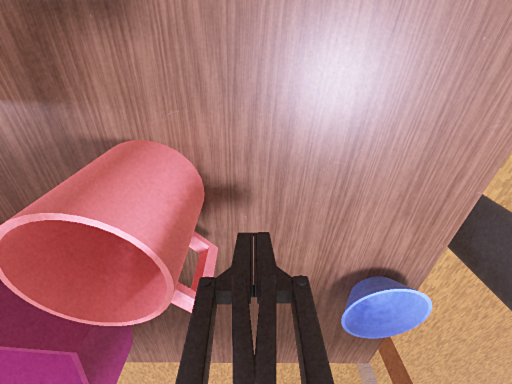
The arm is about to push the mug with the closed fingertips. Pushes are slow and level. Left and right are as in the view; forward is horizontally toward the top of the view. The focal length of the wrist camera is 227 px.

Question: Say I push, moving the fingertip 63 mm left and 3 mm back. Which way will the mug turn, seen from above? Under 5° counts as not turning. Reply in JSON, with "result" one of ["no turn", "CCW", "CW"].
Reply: {"result": "no turn"}

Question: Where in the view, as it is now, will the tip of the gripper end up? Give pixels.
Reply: [149, 243]

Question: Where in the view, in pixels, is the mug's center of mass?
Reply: [140, 222]
